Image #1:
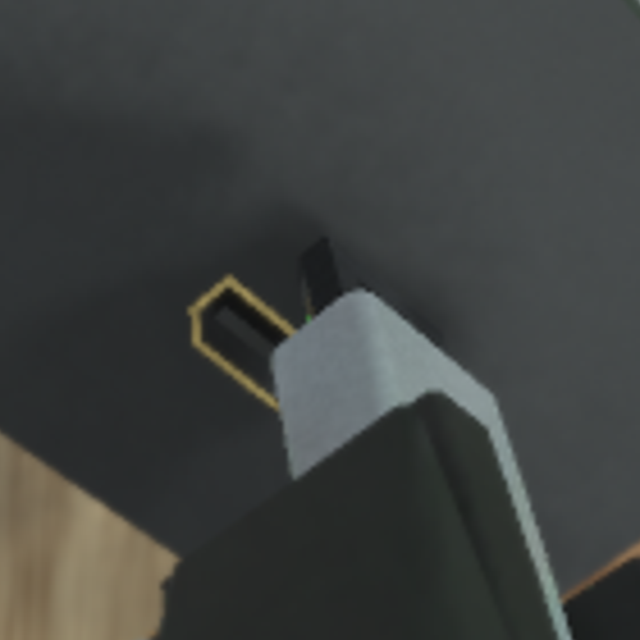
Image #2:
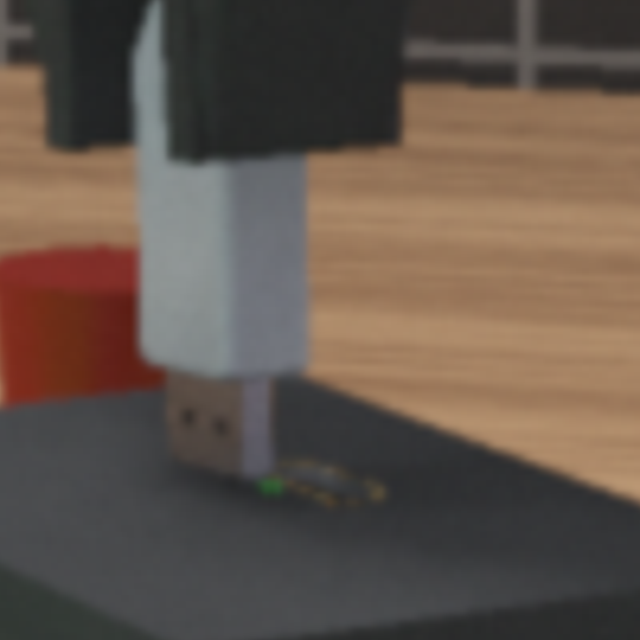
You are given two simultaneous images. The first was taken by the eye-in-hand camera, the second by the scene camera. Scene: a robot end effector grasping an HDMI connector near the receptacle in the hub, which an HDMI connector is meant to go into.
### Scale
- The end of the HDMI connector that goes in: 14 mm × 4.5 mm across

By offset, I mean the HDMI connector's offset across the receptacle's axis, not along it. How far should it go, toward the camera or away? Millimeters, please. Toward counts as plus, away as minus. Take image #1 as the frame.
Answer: -5.6 mm
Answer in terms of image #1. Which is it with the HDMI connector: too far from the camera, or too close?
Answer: Too close to the camera, 5.6 mm.
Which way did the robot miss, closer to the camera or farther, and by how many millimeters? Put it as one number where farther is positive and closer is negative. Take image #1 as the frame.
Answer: -5.6 mm
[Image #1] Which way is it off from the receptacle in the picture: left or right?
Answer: Right
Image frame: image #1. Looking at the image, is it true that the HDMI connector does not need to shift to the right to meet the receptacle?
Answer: Yes
